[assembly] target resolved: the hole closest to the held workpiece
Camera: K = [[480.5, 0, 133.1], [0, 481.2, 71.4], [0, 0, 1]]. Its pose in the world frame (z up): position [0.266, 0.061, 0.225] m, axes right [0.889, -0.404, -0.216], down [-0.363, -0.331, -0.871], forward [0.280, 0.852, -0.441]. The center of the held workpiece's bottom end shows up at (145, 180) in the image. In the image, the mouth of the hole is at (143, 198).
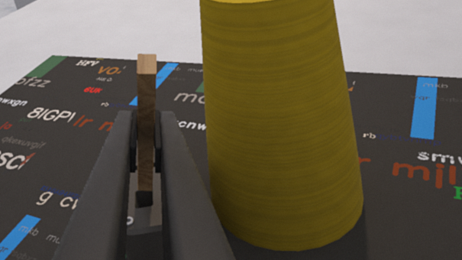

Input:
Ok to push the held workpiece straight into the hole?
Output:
No. Tilt the held workpiece's rear end 9° to the left and 19° further from the camera, pivoting on its tip. Twist it 3° anticlockwise, as seen from its rear end. Shift the held workpiece 2.4 mm to the left and 2.2 mm nearer to the camera. Then guide it straight in.
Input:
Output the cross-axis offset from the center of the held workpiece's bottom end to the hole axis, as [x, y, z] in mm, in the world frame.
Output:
[-2.9, -1.5, 0.0]
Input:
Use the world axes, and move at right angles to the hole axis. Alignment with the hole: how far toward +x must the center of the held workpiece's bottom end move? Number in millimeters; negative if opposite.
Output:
-2.9
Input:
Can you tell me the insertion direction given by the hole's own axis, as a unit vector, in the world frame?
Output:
[0.00, 0.00, -1.00]
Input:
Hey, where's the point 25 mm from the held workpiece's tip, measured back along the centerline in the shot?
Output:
(145, 145)
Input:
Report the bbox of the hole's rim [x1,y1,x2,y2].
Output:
[135, 188, 153, 208]
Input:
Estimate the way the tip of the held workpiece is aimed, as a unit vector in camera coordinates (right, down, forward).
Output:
[0.01, 0.71, 0.70]
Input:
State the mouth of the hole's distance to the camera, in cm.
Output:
21.4 cm
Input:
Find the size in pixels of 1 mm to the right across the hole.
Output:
2.3
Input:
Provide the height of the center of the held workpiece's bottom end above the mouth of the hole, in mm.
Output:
7.0 mm
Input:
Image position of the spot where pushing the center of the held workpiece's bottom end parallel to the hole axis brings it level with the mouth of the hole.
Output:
(148, 193)
